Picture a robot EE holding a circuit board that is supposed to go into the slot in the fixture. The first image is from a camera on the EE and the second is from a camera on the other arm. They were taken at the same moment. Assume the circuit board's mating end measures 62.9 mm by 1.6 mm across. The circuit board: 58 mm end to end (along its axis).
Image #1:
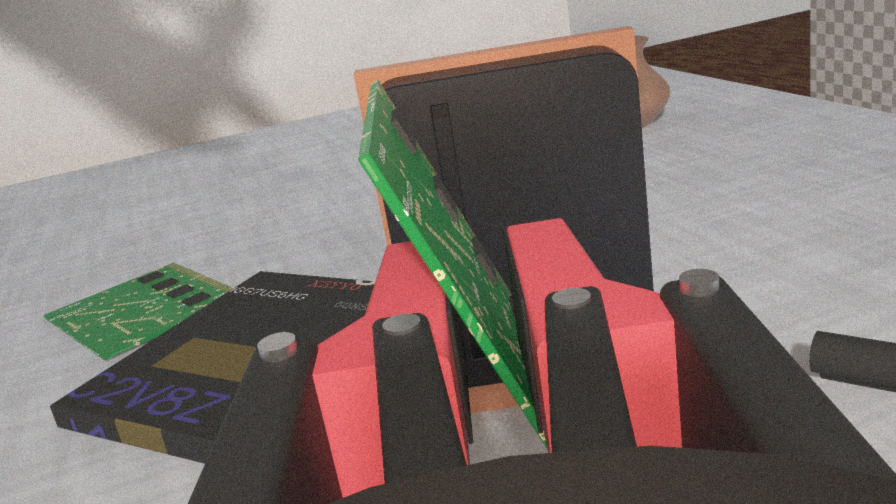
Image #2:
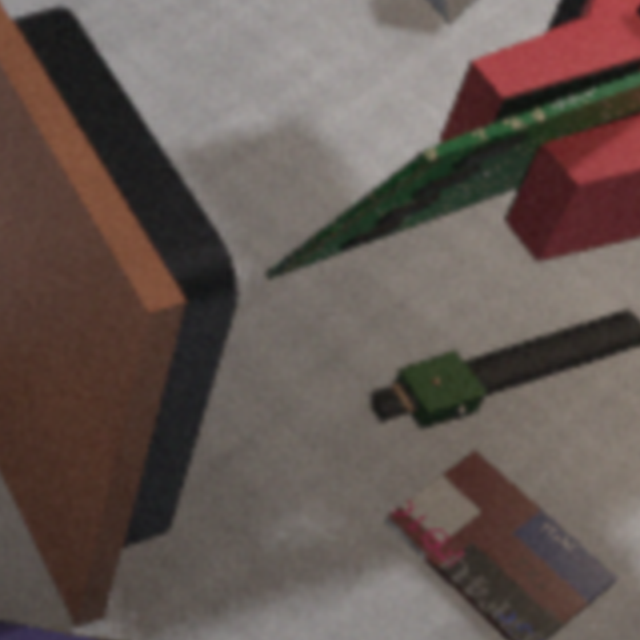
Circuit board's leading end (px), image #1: [460, 218]
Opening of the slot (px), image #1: [460, 239]
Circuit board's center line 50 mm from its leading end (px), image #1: [485, 328]
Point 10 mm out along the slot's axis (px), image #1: [462, 255]
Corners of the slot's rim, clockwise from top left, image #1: [430, 106], [446, 104], [487, 357], [472, 359]
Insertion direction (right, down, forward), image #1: [-0.03, -0.36, 0.93]
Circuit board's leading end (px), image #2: [336, 222]
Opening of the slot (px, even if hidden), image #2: [154, 340]
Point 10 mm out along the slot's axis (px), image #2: [210, 322]
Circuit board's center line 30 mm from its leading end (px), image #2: [497, 164]
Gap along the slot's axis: 30.0 mm
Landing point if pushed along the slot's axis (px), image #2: [165, 275]
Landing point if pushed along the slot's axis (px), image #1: [455, 175]
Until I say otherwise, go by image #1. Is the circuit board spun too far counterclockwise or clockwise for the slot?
Counterclockwise
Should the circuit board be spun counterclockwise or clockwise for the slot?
Clockwise
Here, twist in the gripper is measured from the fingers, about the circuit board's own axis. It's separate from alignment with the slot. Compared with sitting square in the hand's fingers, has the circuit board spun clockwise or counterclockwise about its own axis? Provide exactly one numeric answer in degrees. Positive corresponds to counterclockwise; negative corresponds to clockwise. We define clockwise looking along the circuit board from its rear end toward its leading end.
22
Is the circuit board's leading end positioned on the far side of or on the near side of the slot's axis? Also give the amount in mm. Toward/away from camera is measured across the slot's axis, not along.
Near side, 15.9 mm
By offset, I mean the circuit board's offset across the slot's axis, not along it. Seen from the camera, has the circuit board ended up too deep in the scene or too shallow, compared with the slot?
Too shallow
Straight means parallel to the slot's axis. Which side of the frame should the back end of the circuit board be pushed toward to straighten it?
Left
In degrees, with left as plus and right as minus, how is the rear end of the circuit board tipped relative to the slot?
-2°
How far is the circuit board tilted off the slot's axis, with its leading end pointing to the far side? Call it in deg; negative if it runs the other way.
1
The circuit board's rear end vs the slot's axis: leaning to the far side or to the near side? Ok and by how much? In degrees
Near side, 1°
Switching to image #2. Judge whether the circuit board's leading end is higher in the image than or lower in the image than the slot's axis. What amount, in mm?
Higher, 9.0 mm
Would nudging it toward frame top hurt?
Yes
